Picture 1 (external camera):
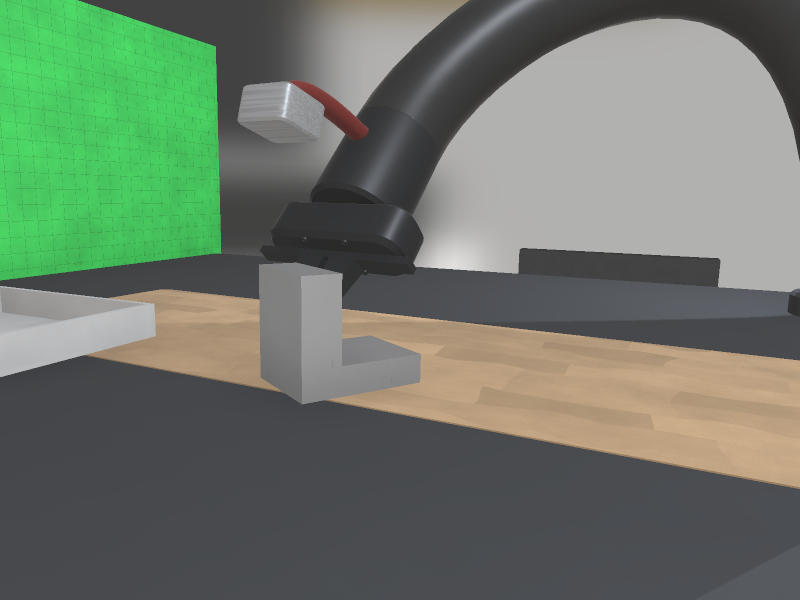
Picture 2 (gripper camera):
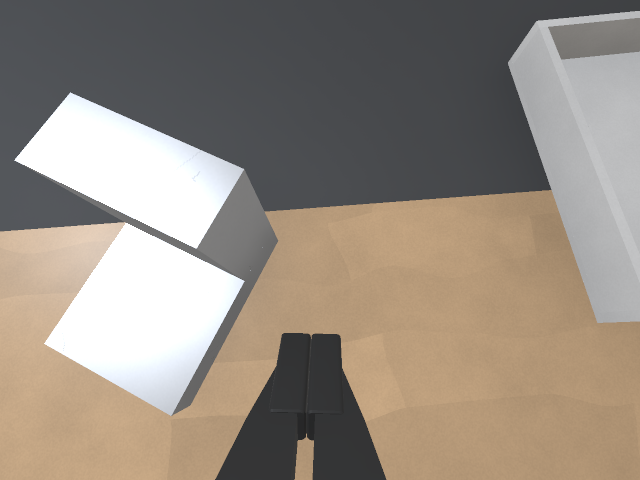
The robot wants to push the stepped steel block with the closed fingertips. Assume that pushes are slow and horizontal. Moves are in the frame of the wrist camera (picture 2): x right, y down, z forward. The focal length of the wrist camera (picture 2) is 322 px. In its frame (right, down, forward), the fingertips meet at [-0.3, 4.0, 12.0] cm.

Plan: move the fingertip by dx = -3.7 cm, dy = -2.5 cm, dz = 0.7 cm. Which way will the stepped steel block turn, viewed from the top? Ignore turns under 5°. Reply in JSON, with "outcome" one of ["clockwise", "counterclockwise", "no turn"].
{"outcome": "no turn"}

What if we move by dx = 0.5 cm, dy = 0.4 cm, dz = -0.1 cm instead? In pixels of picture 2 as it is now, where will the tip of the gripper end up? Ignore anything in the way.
[324, 358]

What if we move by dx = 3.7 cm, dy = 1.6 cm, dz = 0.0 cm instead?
[411, 389]

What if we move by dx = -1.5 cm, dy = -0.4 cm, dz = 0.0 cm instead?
[271, 335]
